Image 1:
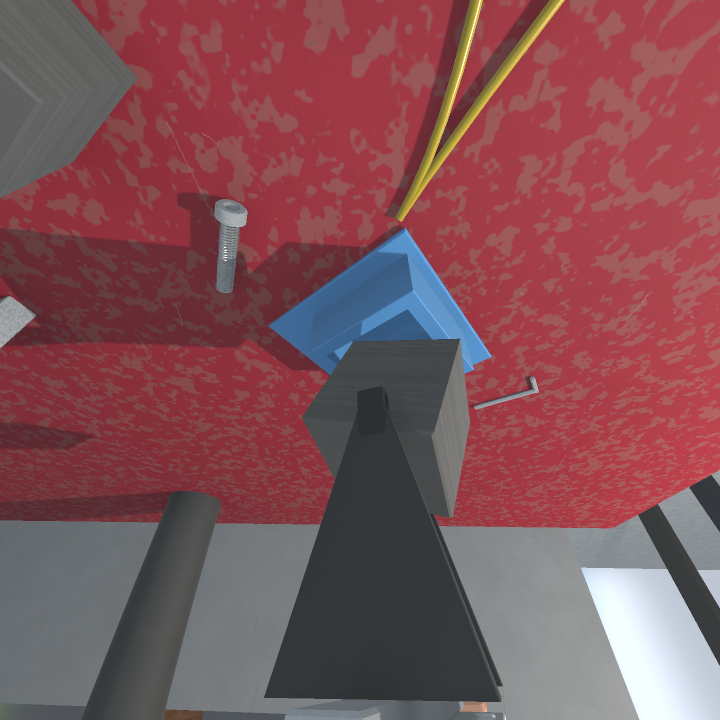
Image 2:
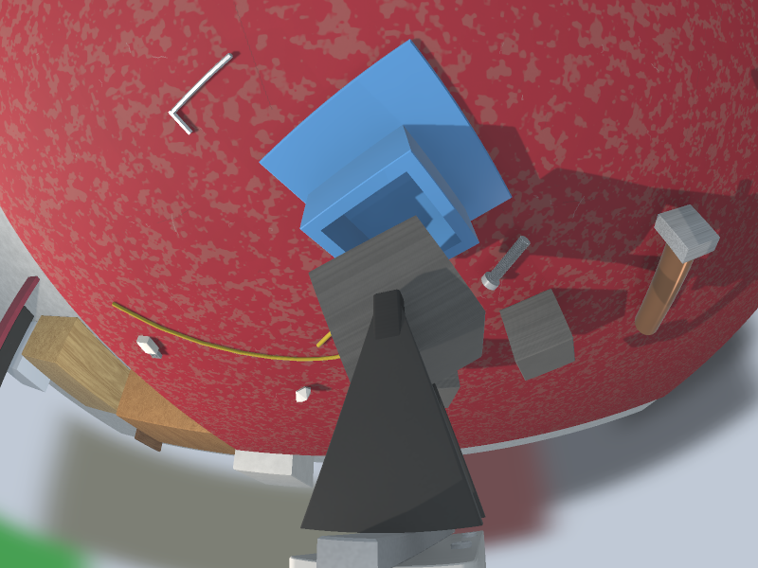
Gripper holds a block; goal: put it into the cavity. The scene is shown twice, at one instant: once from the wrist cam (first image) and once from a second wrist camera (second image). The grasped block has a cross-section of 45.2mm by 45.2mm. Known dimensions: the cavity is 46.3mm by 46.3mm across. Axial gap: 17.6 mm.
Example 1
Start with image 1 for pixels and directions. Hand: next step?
Swing the block's tail end 20° to the right and 9° further from the camera, pivoting on its leading end. Roll it 20° anticlockwise, as seen from its tail end. Move the block 8.8 mm to the left and 4.8 mm further from the camera. Then push it straight in.

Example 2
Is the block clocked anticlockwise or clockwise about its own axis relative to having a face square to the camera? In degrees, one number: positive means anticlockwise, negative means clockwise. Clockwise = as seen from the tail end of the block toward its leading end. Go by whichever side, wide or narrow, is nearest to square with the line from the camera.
+26

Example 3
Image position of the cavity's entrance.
(392, 362)

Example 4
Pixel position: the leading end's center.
(412, 381)

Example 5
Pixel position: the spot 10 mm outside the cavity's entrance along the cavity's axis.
(393, 377)

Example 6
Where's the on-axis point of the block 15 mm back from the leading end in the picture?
(403, 405)

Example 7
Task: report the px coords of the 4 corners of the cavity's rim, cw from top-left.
(326, 355), (407, 309), (456, 368), (380, 401)

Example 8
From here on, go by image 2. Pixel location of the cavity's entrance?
(393, 235)

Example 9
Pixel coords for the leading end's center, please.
(377, 273)

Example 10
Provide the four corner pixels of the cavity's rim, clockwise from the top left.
(320, 230), (406, 171), (461, 241), (383, 284)

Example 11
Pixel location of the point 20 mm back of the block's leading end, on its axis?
(397, 310)

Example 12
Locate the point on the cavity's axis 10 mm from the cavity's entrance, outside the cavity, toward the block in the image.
(395, 250)

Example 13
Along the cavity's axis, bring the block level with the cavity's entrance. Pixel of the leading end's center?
(376, 246)

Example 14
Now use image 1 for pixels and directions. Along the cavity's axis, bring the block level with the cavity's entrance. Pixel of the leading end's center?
(409, 353)

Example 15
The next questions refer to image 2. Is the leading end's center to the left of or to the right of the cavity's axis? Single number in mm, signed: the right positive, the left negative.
-8.4

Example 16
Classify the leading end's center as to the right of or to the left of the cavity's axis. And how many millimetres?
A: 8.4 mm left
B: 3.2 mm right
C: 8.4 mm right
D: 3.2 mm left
A
